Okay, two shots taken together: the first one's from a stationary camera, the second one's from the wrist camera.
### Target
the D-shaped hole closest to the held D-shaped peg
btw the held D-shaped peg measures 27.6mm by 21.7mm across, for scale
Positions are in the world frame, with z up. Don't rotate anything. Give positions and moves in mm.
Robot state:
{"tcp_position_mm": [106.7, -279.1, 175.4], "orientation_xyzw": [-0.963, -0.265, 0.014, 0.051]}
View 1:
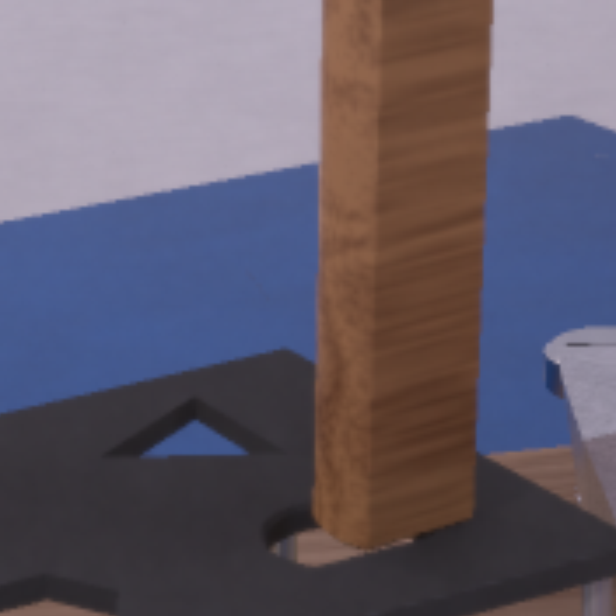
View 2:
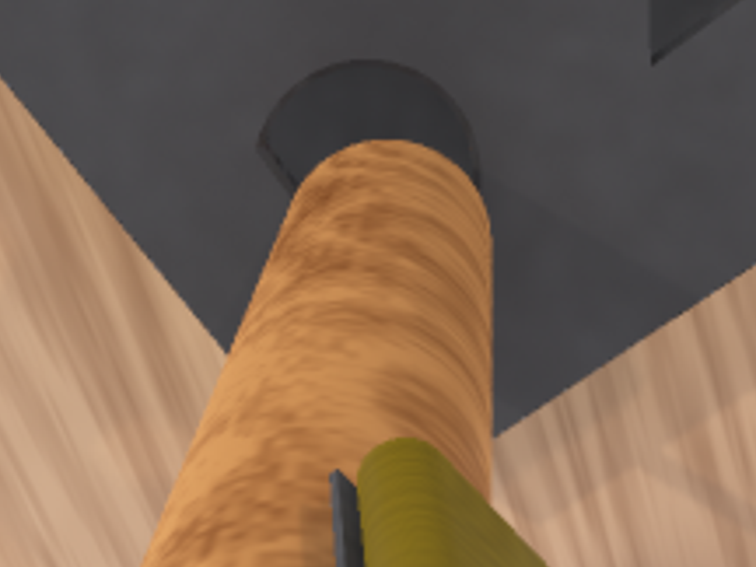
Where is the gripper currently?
[106.7, -279.1, 175.4]
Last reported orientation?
[-0.963, -0.265, 0.014, 0.051]
